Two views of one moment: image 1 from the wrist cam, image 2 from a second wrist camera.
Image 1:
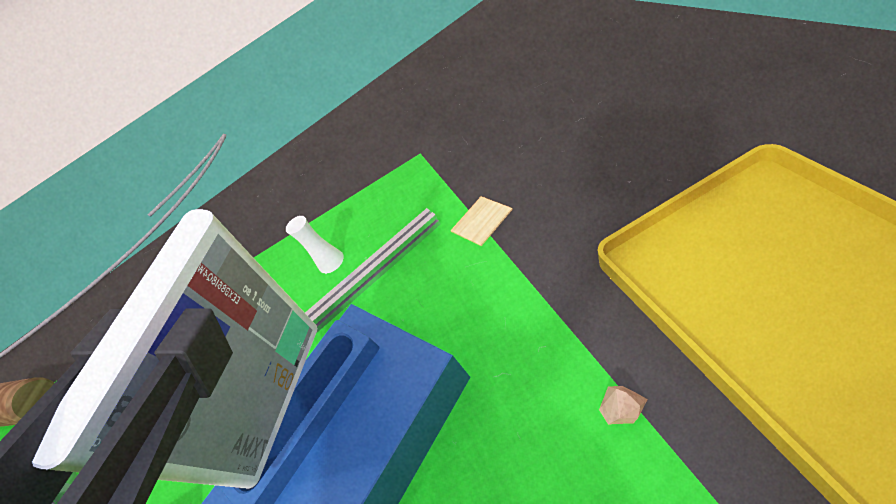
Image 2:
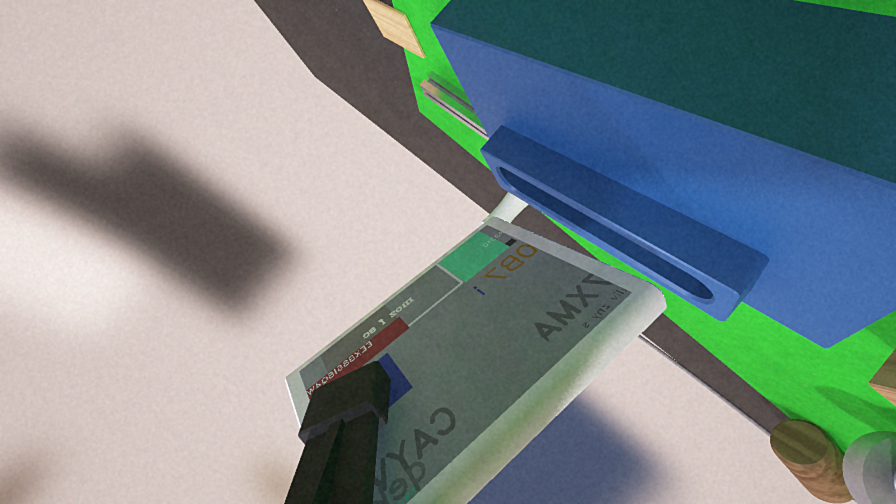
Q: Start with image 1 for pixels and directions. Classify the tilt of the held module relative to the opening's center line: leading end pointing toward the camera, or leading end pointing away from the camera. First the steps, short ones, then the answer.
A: If it were straight, the held module would be seen about 44° from end-on
It's seen about 29° from end-on
Its tail end leans 44 - 29 = 15° toward the camera, so its leading end points away from the camera
Final answer: away
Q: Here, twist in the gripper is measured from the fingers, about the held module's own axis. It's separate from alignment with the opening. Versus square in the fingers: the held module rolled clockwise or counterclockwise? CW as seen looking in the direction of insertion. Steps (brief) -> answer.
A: Across its leading end, its midline runs from (245, 485) to (310, 324)
Square in the fingers, that would run from (263, 487) to (295, 323)
So it's rolled about 12° clockwise
Final answer: clockwise
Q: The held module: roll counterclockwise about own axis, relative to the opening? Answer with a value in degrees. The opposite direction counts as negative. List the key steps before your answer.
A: Across its leading end, its midline runs from (245, 485) to (310, 324)
Matched to the opening, that would run from (221, 472) to (331, 332)
So it's rolled about 20° counterclockwise
Final answer: +20
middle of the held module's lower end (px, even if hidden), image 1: (281, 397)
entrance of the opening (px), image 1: (295, 406)
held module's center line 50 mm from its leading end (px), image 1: (214, 360)
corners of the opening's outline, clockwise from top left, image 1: (336, 330), (356, 342), (246, 497), (228, 476)
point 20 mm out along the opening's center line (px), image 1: (265, 390)
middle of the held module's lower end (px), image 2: (561, 253)
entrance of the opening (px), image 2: (587, 226)
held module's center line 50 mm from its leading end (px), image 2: (429, 365)
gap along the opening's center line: 11.0 mm
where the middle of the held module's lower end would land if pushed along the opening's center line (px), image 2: (585, 225)
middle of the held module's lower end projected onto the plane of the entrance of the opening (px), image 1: (296, 405)
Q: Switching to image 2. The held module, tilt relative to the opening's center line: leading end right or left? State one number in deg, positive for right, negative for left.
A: +8
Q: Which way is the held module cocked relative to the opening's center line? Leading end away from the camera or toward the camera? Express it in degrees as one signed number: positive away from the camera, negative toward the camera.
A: +14
